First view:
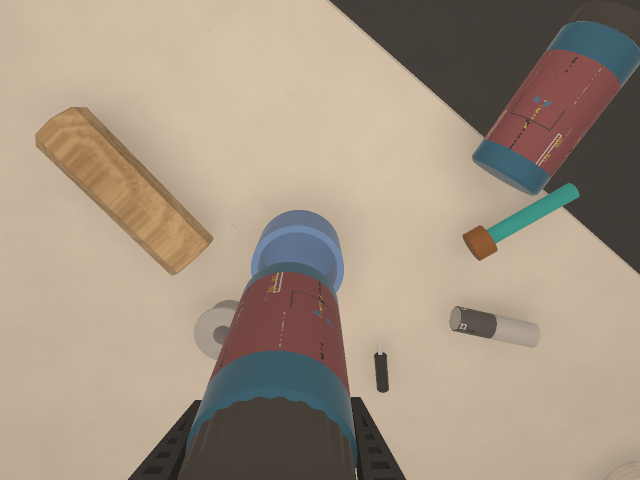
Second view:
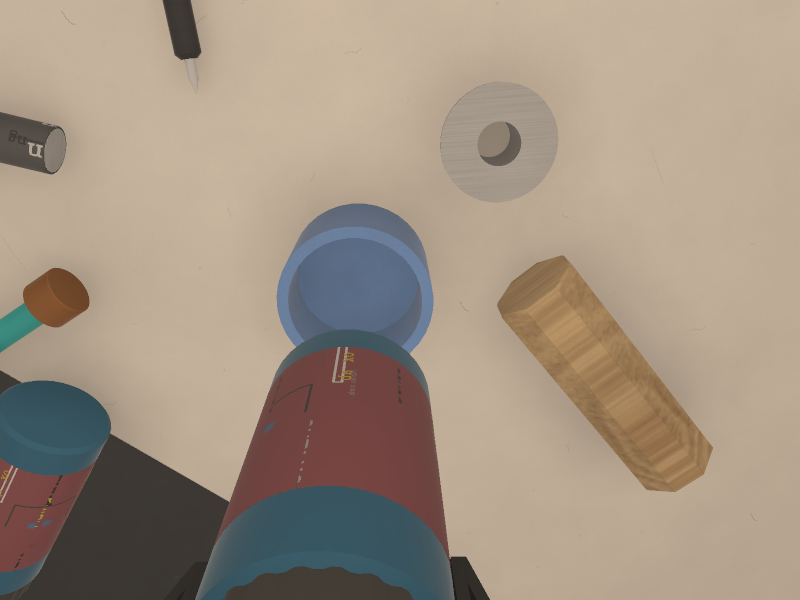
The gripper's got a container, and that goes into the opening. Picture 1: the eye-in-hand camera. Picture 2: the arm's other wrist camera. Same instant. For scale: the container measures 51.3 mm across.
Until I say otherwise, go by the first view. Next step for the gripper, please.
Move the container 2.4 mm to the right and 7.8 mm further from the camera. Then slide it straight in.
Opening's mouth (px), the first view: (297, 270)
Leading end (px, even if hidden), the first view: (290, 305)
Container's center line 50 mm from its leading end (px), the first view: (283, 362)
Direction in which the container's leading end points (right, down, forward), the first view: [-0.02, -0.32, 0.95]
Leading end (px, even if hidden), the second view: (350, 399)
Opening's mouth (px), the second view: (355, 302)
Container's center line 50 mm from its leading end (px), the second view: (339, 498)
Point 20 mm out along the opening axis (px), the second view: (352, 321)
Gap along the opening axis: 66.6 mm
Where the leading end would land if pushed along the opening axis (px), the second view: (359, 320)
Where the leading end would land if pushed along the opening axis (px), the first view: (295, 259)
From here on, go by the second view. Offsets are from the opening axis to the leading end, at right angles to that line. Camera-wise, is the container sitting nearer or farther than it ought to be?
farther
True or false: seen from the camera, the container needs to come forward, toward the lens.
True
